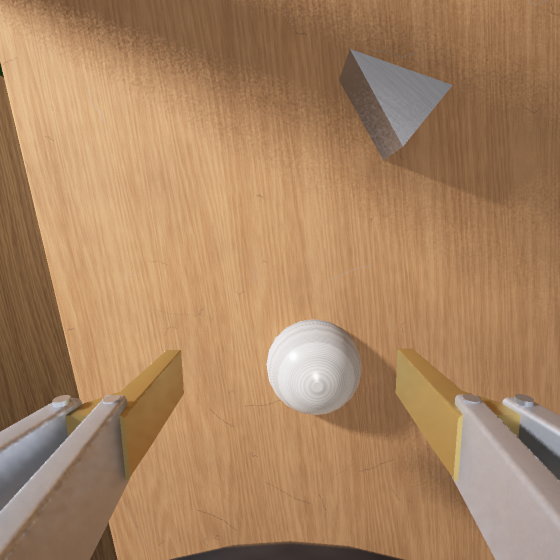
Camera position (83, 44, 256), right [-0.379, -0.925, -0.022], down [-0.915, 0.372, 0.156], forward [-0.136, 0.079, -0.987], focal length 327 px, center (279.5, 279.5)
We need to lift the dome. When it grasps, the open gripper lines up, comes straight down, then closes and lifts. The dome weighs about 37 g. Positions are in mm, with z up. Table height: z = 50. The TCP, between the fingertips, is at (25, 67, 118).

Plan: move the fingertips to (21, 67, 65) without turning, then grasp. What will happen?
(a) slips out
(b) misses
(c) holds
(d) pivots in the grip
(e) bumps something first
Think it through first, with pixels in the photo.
Open fingertips: (211, 340) and (368, 339)
Their height above the table: 15 mm
Way in: clear.
The fingers overlap it by 13 mm from their tips.
They meet a corner or a slope.
That's too steep for friction to hold.
Answer: a

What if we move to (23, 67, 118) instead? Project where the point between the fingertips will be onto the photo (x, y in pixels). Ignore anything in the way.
(290, 375)

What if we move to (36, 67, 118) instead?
(278, 350)

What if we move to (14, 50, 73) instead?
(321, 345)

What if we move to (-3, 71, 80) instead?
(299, 386)
